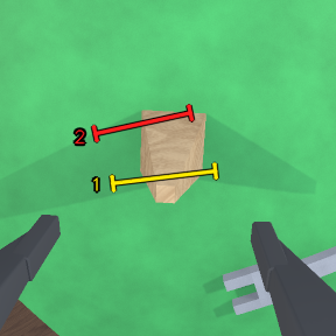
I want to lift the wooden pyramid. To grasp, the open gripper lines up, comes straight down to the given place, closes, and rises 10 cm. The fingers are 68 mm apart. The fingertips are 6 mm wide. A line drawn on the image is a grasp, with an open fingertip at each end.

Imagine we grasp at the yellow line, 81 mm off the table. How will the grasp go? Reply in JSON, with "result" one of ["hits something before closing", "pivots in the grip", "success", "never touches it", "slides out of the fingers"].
{"result": "success"}
